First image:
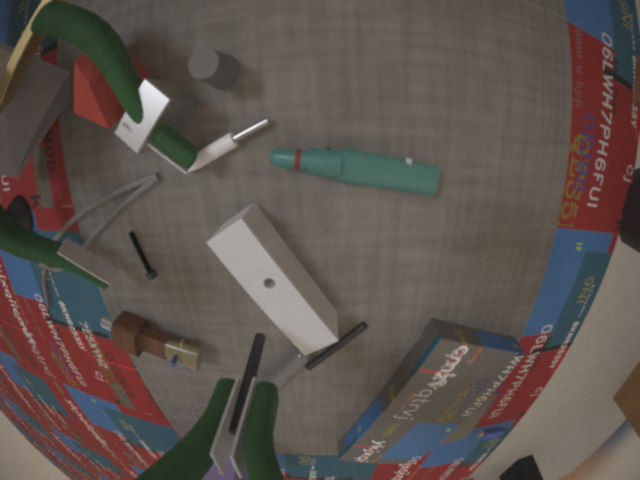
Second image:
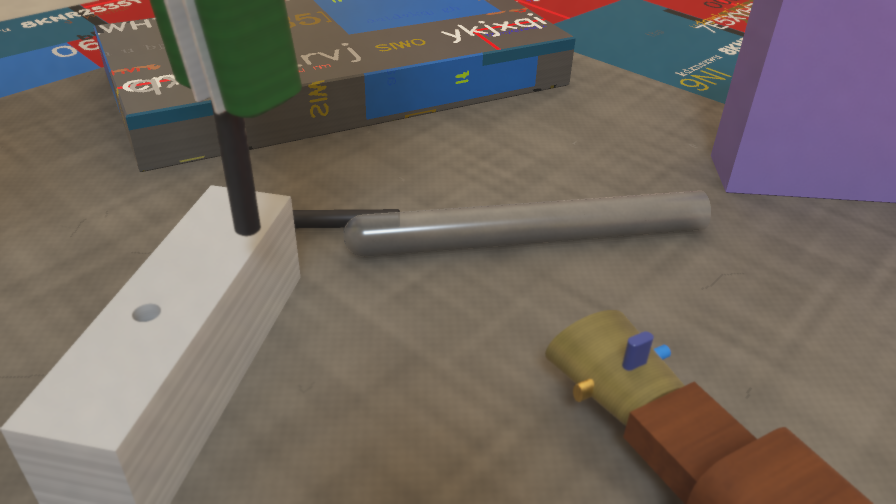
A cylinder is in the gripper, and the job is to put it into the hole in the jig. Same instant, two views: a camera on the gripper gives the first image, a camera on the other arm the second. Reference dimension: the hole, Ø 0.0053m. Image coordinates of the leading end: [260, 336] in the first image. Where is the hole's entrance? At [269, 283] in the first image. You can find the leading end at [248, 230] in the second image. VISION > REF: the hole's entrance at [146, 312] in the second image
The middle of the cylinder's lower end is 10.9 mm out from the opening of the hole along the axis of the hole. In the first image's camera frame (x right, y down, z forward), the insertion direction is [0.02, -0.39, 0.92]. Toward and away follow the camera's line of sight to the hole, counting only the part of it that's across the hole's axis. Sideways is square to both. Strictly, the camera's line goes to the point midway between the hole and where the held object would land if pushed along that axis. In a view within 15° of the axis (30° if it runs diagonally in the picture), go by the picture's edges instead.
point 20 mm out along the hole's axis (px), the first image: [260, 310]
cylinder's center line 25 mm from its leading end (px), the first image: [249, 378]
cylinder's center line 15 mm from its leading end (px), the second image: [236, 163]
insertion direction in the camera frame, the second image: [-0.03, 0.79, 0.61]
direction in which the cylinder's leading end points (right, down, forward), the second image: [-0.03, 0.79, 0.61]
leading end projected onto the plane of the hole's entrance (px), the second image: [255, 273]
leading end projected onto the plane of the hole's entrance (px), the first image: [264, 321]

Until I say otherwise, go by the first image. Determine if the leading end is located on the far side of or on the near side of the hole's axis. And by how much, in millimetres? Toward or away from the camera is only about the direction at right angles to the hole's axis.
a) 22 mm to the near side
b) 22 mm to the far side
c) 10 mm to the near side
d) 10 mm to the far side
b

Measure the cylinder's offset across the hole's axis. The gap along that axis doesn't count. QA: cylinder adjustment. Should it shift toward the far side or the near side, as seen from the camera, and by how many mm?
Near side, 22 mm
